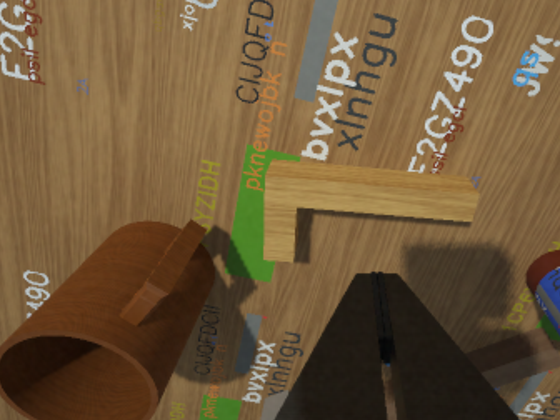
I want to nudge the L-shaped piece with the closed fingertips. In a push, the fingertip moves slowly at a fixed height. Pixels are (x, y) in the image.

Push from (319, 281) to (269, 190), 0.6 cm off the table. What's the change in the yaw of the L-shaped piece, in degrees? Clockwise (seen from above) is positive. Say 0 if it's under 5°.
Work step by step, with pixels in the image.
In the image, it goes mostly up.
The center of mass is at (347, 198).
The push's line passes left of the center of mass.
Pushing up, left of the center of mass, turns it clockwise.
Answer: 33
